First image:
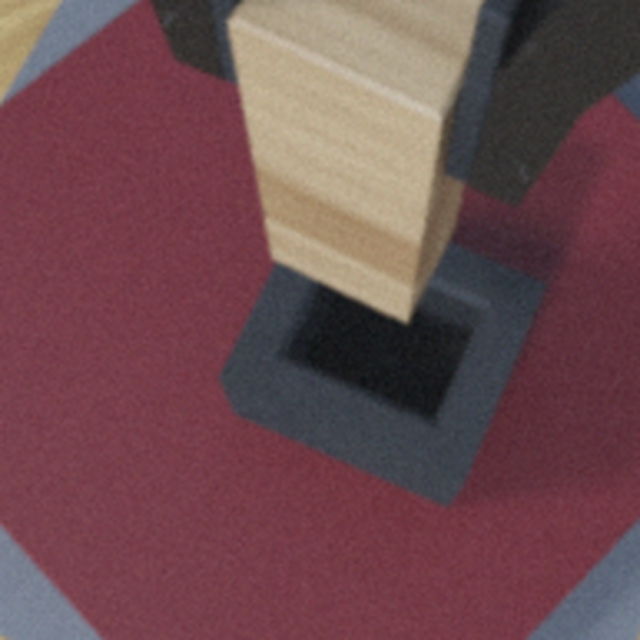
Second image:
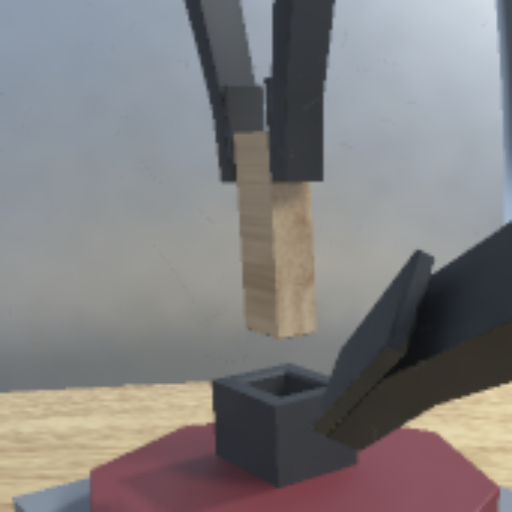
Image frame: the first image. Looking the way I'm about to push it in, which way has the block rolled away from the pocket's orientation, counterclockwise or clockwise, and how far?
Clockwise, 2.3°.

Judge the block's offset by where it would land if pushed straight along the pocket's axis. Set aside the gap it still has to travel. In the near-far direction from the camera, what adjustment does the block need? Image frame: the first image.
Move it nearer the camera.

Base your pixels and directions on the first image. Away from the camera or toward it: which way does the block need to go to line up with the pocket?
toward

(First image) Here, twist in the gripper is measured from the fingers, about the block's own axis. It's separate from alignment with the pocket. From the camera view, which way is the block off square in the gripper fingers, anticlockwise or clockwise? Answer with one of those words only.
clockwise

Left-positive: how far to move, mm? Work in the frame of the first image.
-4.3 mm

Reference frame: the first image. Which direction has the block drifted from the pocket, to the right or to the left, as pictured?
It has drifted to the left.

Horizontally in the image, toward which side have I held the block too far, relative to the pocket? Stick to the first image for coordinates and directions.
The left.
